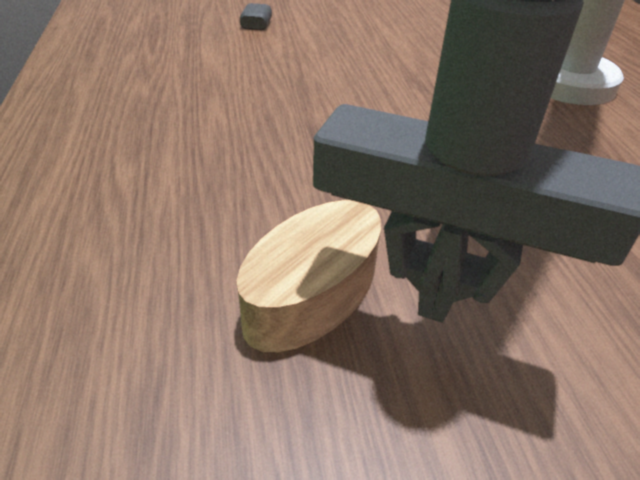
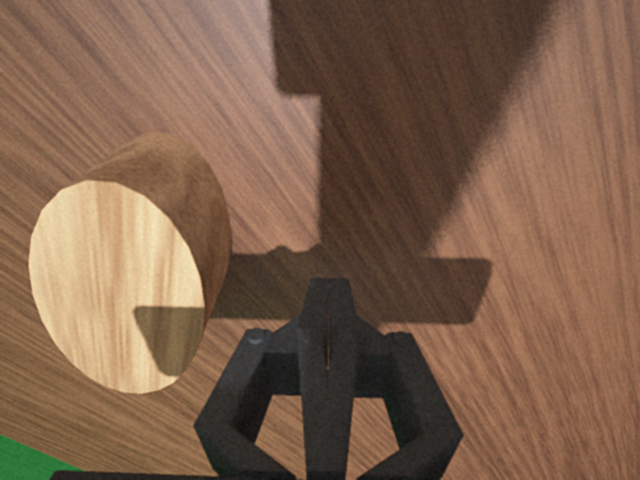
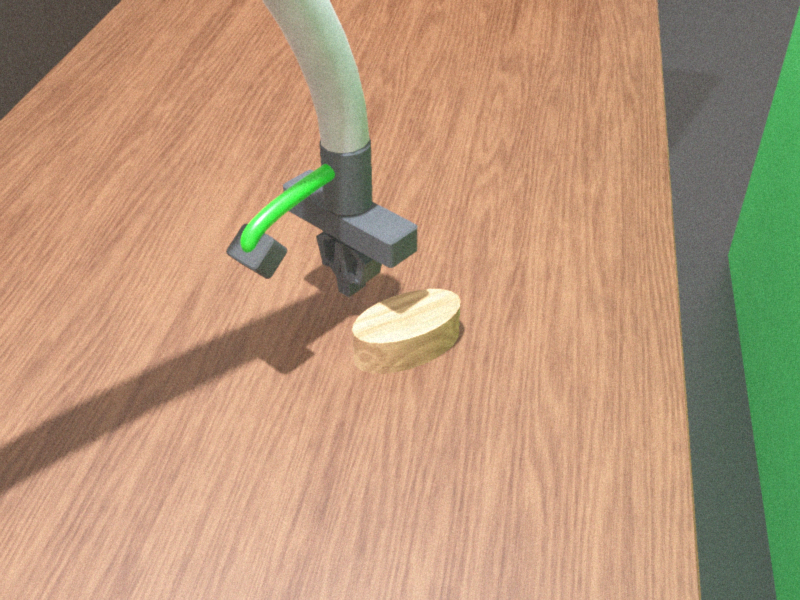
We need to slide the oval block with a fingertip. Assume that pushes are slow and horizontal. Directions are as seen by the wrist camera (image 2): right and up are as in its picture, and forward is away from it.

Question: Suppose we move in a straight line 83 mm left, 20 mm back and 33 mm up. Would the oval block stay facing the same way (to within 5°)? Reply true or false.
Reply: false
